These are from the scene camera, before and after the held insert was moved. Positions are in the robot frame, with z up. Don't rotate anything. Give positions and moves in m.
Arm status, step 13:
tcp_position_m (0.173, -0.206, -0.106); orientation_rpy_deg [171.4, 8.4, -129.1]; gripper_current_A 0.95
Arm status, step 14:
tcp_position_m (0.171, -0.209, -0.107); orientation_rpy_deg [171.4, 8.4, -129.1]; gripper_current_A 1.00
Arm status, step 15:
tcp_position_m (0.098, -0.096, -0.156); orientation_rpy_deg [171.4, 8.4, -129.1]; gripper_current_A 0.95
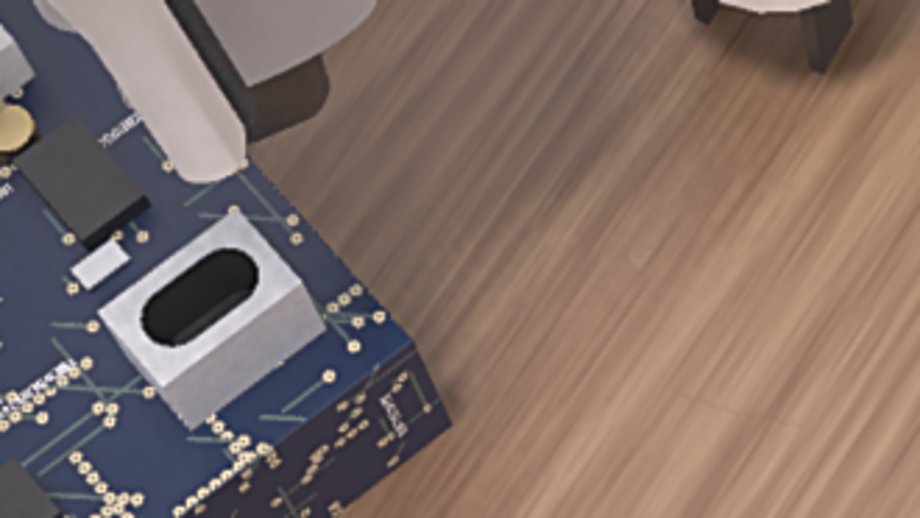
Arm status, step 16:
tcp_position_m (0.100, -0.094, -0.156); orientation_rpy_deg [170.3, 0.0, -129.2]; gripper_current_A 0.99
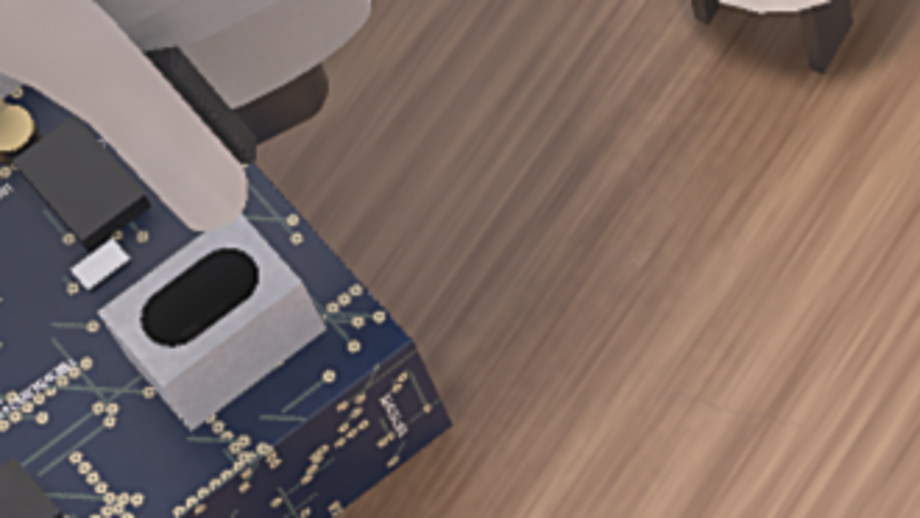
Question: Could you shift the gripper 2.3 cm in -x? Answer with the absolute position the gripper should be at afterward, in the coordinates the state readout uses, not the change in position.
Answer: (0.077, -0.094, -0.156)
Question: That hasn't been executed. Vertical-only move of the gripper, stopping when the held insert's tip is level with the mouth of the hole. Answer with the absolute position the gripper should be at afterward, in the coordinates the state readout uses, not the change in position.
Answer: (0.100, -0.094, -0.166)
